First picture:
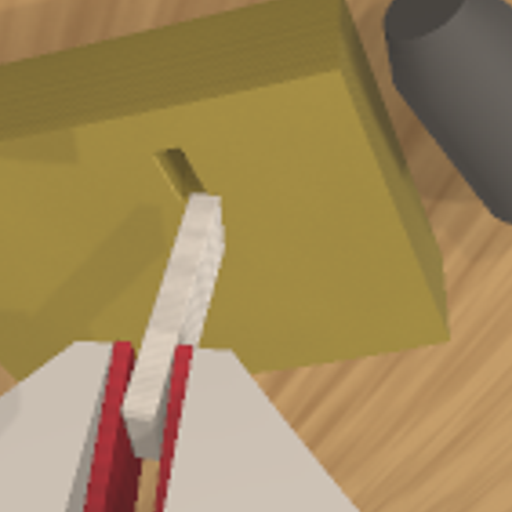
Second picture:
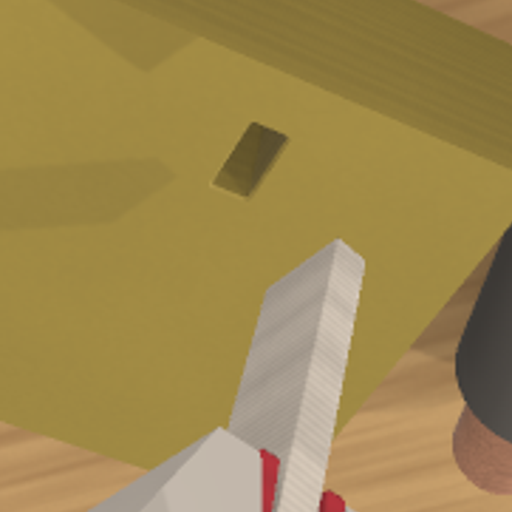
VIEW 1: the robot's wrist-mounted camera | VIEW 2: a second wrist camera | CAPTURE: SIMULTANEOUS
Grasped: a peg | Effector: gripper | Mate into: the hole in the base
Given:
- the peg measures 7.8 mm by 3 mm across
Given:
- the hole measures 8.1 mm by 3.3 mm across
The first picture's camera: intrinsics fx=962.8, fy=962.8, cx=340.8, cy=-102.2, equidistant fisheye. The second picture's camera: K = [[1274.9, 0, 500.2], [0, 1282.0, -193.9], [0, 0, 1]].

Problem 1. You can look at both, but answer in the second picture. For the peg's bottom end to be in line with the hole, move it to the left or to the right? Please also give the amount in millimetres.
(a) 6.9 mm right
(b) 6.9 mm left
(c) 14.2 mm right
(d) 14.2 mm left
b
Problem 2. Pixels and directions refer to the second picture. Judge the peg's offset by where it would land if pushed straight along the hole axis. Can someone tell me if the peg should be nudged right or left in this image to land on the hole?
It should be nudged left.
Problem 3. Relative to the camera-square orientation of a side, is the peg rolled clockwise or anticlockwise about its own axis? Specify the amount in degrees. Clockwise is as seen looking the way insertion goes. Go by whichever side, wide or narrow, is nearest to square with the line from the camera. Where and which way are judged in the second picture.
34 degrees clockwise
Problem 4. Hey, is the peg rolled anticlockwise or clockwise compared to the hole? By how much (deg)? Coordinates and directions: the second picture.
17 degrees clockwise
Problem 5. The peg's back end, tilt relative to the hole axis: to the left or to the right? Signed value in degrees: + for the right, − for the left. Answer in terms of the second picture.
-4
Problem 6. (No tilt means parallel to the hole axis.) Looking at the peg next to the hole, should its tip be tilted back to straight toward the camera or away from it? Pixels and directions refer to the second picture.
Its tip should be tilted back toward the camera.
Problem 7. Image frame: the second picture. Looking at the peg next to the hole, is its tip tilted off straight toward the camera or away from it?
Its tip is tilted off away from the camera.
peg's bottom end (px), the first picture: x=208, y=218
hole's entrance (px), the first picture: x=180, y=175
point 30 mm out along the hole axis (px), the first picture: x=143, y=395
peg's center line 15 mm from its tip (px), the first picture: x=175, y=329
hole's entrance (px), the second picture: x=248, y=162
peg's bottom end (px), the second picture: x=316, y=271
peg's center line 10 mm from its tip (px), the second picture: x=291, y=378
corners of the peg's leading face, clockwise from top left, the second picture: x=271, y=286, x=339, y=236, x=362, y=257, x=294, y=305
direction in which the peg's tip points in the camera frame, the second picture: [0.04, -0.39, 0.92]
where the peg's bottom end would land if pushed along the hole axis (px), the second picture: x=333, y=165
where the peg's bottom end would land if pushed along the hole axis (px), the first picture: x=218, y=146
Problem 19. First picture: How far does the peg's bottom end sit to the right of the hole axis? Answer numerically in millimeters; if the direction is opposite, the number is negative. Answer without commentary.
3.8
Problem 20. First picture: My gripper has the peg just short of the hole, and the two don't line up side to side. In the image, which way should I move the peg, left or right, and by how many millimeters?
Left, 3.8 mm
